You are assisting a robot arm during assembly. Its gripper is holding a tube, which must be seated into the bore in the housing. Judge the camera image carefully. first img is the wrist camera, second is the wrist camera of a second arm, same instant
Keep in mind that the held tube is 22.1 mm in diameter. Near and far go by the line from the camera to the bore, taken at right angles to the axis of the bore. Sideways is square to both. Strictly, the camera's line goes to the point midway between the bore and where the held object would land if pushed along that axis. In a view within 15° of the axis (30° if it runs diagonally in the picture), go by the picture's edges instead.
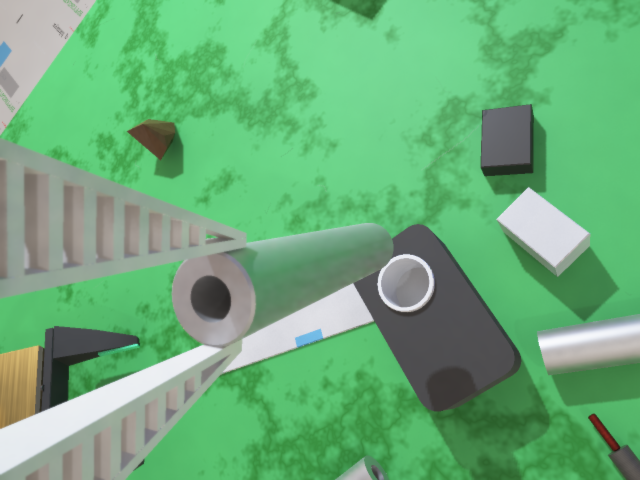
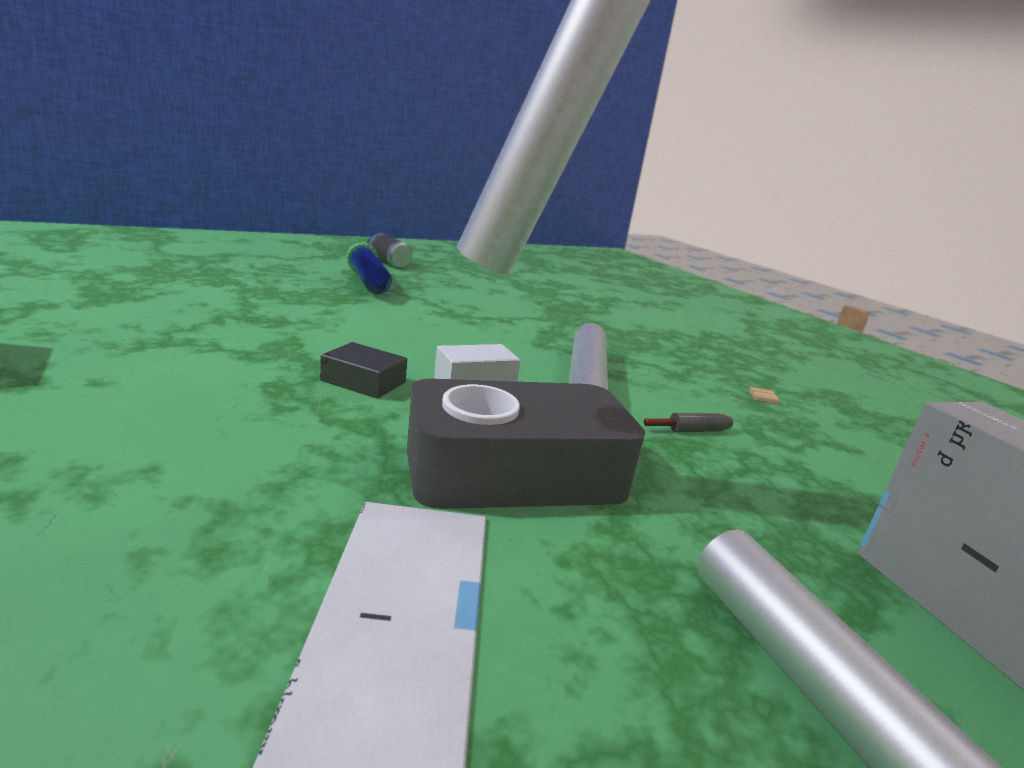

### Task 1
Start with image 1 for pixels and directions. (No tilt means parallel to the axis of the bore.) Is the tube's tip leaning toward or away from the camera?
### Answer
It's leaning away from the camera.

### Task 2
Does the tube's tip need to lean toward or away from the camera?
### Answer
It needs to lean toward the camera.

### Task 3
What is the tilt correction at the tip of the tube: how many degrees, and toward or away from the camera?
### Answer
14° toward the camera

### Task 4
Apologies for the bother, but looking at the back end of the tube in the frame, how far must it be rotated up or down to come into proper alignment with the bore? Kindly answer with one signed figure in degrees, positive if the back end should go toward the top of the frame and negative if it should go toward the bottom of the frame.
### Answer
+14°

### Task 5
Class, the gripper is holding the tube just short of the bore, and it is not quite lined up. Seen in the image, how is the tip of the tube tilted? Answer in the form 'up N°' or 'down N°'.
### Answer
up 14°

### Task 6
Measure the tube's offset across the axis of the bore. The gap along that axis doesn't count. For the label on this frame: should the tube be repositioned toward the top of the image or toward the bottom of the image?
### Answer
Bottom
